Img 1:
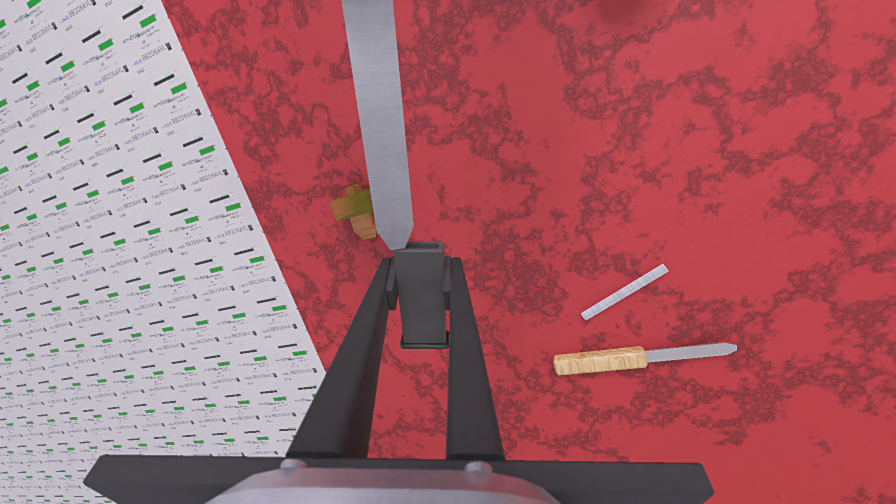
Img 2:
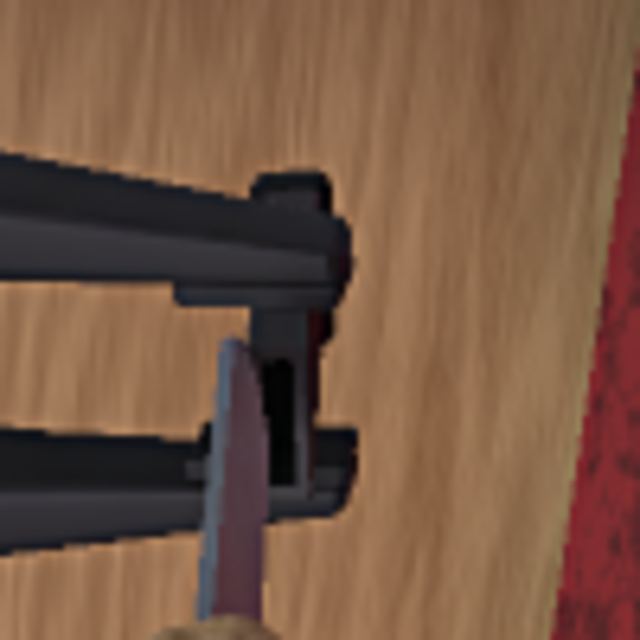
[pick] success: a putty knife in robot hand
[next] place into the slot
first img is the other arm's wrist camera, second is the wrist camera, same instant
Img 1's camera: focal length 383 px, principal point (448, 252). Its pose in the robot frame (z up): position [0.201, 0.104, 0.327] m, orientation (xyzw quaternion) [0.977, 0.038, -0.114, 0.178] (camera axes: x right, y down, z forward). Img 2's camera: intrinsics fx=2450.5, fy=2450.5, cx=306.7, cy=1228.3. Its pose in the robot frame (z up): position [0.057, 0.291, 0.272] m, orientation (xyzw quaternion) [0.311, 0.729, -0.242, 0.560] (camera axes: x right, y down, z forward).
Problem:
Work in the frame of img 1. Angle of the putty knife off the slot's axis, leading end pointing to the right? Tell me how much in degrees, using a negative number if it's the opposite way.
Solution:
1
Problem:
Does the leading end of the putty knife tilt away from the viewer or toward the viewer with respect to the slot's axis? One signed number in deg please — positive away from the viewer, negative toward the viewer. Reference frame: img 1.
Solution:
-1
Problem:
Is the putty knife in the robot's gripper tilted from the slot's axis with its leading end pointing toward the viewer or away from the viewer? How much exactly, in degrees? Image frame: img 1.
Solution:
1 degree toward
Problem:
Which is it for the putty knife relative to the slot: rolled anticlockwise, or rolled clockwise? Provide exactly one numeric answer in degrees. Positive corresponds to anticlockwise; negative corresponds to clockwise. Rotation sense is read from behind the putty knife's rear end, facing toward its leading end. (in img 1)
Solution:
14
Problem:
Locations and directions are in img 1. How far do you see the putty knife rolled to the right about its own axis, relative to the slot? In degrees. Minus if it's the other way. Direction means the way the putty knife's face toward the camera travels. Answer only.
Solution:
14
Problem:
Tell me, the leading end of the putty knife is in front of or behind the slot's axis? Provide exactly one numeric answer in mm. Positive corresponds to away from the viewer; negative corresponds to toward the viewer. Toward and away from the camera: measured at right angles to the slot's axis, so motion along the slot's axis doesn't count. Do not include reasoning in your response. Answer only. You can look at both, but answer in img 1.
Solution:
-1.8
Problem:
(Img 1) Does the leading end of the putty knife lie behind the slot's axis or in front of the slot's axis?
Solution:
In front
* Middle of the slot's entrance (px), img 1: (418, 245)
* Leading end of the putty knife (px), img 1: (397, 248)
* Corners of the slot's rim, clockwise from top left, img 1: (399, 243), (439, 243), (438, 248), (398, 248)
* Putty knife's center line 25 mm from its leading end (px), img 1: (388, 176)
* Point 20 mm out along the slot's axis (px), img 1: (415, 190)
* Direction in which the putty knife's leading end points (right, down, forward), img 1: [0.04, 0.85, 0.53]
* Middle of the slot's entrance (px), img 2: (279, 424)
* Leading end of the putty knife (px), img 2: (247, 363)
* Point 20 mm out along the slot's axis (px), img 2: (271, 514)
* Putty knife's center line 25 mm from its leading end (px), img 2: (240, 470)
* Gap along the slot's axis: 0.7 mm
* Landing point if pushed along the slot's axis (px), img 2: (248, 360)
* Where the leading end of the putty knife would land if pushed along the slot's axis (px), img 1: (397, 250)
